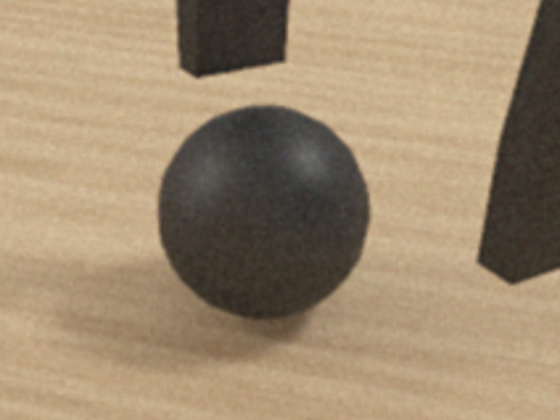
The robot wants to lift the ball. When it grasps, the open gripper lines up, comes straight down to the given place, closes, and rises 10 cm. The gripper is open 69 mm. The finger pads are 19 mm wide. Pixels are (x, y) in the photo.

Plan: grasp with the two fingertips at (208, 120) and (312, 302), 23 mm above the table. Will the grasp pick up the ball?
Yes
